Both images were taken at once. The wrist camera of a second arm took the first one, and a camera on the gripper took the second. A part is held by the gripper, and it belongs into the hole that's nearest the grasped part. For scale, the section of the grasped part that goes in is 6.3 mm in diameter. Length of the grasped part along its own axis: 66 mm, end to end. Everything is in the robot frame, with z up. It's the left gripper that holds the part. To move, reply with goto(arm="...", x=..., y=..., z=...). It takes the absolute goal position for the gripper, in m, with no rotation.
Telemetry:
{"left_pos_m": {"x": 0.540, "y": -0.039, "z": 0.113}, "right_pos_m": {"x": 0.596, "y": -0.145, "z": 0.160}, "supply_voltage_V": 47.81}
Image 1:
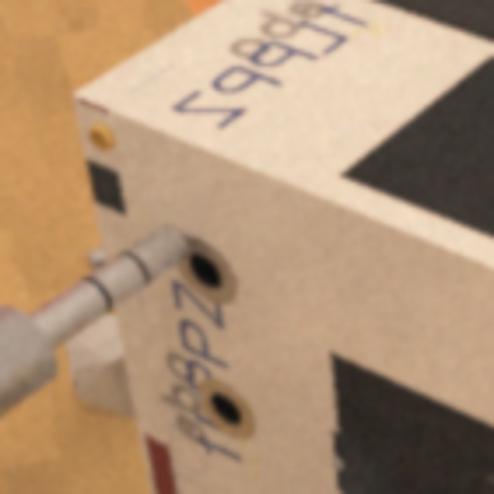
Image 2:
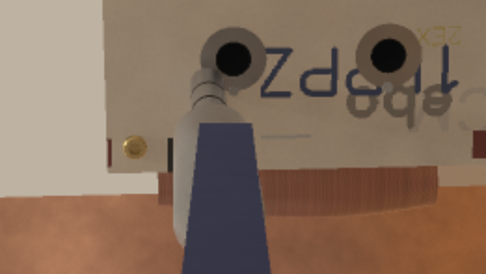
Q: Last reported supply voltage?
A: 47.81 V
